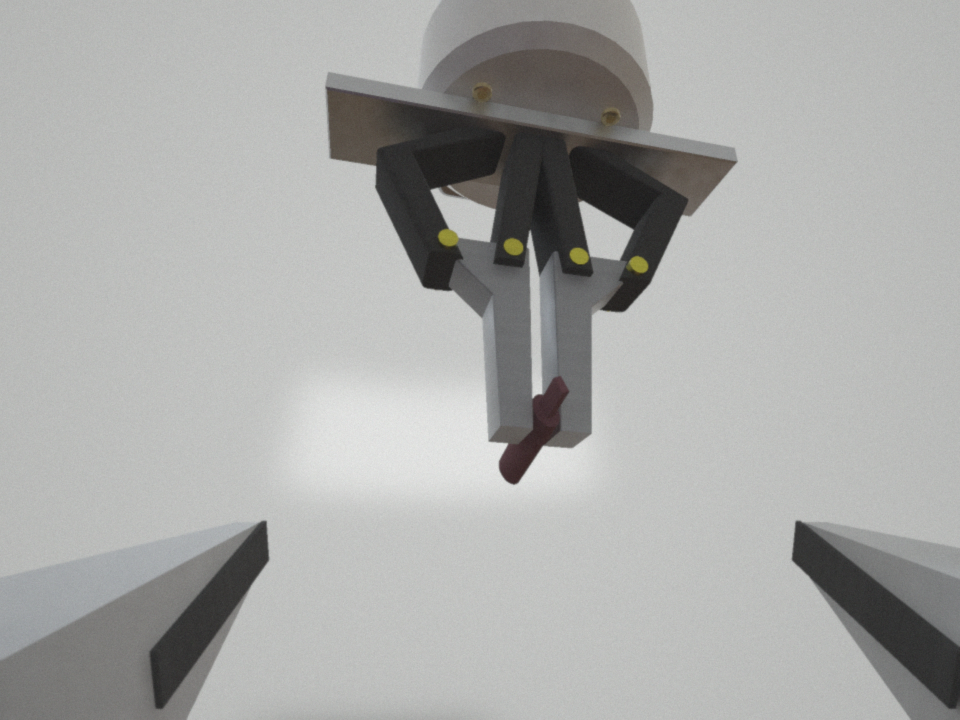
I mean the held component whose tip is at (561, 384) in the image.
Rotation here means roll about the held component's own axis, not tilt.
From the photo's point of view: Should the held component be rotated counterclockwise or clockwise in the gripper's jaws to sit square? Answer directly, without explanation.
Clockwise

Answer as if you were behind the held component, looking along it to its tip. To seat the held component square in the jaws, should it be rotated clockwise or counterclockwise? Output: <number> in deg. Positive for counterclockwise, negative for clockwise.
23
